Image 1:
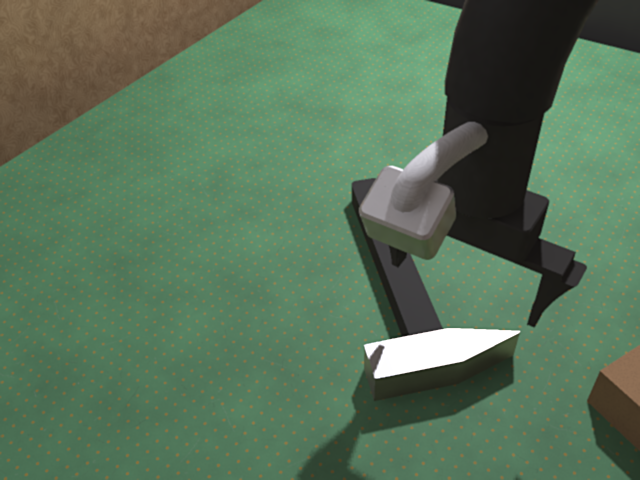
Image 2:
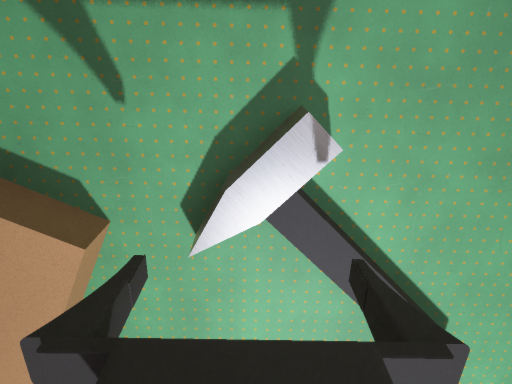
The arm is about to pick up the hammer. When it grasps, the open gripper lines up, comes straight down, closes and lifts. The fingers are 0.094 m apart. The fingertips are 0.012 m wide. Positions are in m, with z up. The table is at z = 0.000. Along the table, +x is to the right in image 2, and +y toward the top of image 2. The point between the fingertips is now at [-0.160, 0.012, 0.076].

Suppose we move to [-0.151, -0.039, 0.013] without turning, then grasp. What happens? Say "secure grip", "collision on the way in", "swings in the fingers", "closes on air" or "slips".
collision on the way in

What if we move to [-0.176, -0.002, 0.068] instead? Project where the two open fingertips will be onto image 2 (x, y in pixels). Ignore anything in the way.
[123, 280] and [311, 283]

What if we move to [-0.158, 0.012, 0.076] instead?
[150, 265] and [353, 269]

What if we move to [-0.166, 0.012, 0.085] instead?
[128, 277] and [342, 281]

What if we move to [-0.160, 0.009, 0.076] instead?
[147, 270] and [349, 273]

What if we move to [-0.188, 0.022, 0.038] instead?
[115, 210] and [283, 214]

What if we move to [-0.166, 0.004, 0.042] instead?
[156, 242] and [321, 246]

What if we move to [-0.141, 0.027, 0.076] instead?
[184, 237] and [395, 241]

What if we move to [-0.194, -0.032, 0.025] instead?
[126, 276] and [270, 279]
